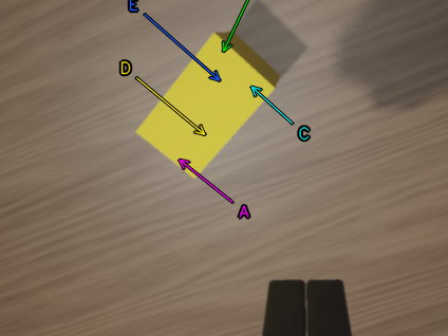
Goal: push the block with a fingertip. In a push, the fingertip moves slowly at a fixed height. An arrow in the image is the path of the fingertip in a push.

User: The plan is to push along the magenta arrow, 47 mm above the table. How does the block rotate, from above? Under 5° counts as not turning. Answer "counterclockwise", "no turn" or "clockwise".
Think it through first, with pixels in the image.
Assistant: The push goes from (232, 202) to (179, 160).
In the image, it goes mostly left.
The center of mass is at (215, 101). Projected to the push's height, it's at (206, 108).
The push's line passes below the center of mass.
Pushing left, below the center of mass, turns it clockwise.
Answer: clockwise
